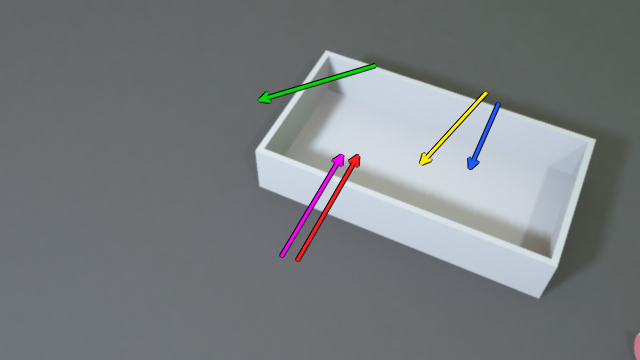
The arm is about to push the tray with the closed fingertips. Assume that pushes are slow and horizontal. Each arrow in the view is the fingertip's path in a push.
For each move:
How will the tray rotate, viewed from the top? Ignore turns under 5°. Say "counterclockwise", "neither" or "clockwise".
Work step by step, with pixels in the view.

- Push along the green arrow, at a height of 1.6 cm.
Center of mass: (421, 169)
Path: (374, 65) to (260, 99)
Looking along the push, its line passes 9.8 cm right of the center of mass.
Pushing on the right turns it counterclockwise.
Answer: counterclockwise
